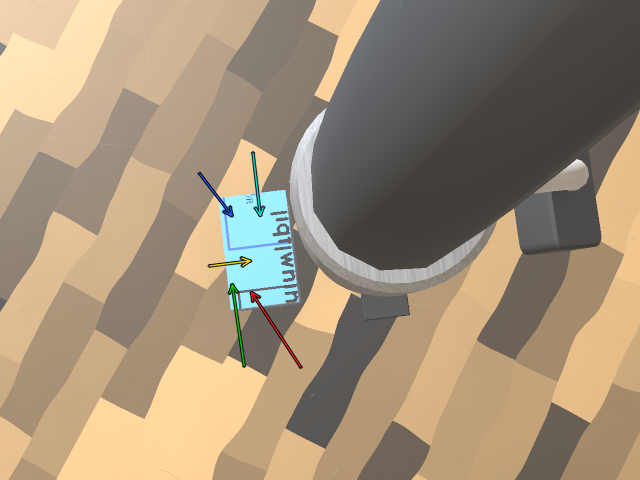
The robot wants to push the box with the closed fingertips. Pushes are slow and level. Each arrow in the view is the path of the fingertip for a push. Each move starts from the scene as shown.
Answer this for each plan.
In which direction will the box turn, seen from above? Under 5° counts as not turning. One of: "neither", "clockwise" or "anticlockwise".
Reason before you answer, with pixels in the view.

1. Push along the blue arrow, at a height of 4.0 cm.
Center of mass: (262, 253)
Path: (199, 173) to (231, 215)
The line of the push goes through the center of mass.
That leaves almost no lever to turn it.
Answer: neither

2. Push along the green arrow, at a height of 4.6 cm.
Center of mass: (262, 253)
Path: (244, 366) to (232, 284)
Looking along the push, its line passes 1.8 cm left of the center of mass.
Pushing on the left turns it clockwise.
Answer: clockwise
